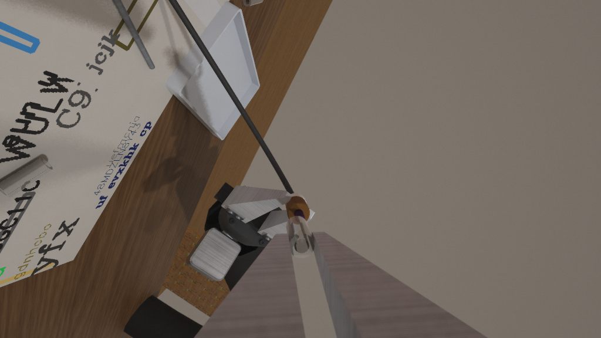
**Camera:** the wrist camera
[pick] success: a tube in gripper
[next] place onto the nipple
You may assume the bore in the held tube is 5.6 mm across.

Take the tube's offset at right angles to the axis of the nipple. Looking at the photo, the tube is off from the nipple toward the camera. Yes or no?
Yes
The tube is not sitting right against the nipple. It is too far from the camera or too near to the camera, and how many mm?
Too near to the camera, by 3.9 mm.
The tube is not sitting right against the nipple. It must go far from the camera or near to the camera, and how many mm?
Far from the camera, by 3.9 mm.
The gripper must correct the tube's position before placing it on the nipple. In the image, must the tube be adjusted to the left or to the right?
To the right
